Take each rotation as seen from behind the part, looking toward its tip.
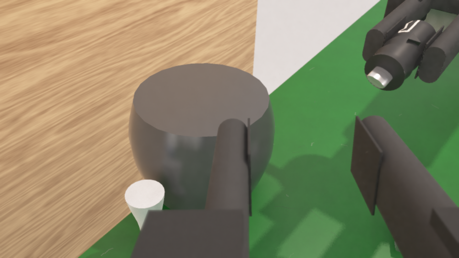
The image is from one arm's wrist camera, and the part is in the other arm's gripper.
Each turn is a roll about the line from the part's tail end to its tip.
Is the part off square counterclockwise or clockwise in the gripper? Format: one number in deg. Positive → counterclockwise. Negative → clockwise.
+20

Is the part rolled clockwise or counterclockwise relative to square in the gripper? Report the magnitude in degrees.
counterclockwise, 20°
